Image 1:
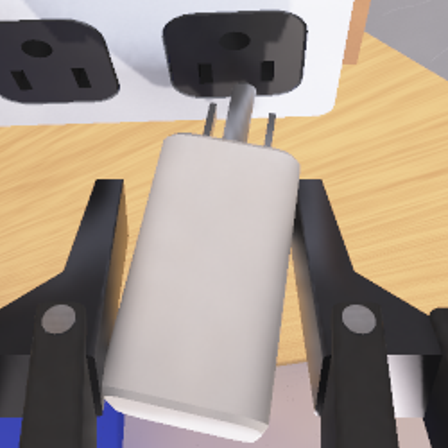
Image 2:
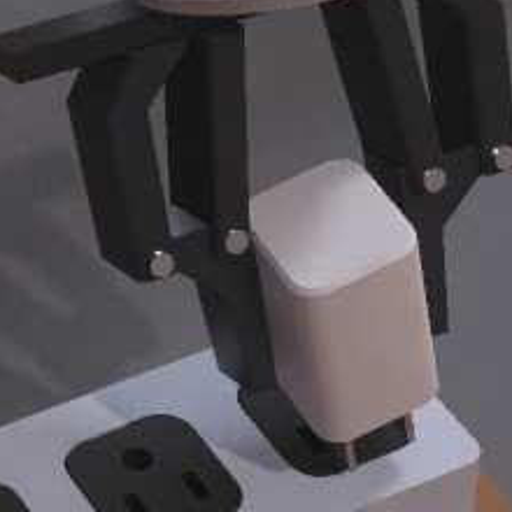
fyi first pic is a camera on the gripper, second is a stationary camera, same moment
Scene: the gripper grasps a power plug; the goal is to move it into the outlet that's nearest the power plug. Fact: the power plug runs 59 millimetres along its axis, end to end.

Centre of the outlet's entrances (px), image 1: (235, 58)
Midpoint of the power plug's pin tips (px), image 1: (243, 102)
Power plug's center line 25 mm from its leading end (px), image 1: (221, 216)
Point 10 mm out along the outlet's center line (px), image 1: (237, 101)
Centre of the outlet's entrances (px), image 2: (325, 412)
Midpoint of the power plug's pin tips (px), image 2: (361, 429)
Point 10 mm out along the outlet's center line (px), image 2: (327, 374)
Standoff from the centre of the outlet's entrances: 4.0 mm
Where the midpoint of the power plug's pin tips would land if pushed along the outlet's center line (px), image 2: (359, 444)
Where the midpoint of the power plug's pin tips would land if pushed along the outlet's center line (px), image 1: (242, 85)

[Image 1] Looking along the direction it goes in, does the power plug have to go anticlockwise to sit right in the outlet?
Yes

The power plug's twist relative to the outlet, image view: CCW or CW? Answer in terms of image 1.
CW

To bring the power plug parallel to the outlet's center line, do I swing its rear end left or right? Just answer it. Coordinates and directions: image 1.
Right

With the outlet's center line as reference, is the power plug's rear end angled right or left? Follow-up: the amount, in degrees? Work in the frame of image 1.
11.3° left

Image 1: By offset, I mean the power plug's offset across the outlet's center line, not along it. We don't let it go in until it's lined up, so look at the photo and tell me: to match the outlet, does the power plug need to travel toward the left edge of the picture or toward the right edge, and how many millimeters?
Toward the left edge, 1.3 mm

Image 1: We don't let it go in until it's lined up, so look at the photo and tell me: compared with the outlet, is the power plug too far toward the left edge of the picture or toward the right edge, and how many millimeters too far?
Toward the right edge, 1.3 mm

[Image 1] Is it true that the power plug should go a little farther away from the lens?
No

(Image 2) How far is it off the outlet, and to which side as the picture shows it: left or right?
7.1 mm to the right

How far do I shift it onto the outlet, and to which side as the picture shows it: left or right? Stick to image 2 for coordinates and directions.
7.1 mm to the left

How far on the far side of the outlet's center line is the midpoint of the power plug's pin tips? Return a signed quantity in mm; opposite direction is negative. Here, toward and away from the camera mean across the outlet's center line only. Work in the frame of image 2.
-7.6

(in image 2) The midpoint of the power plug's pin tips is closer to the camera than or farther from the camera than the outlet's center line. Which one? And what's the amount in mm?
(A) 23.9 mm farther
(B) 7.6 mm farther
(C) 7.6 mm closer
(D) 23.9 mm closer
C
